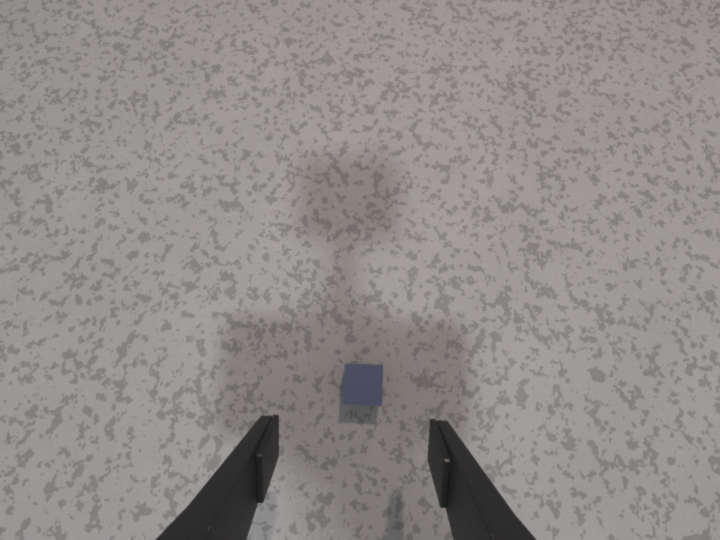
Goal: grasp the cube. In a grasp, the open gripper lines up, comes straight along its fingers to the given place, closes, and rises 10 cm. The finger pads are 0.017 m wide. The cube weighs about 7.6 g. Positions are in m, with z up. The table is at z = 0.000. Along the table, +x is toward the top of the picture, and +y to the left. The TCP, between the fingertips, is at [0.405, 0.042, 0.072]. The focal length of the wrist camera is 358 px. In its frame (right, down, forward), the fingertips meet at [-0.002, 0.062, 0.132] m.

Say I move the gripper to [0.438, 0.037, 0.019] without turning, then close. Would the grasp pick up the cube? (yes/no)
yes
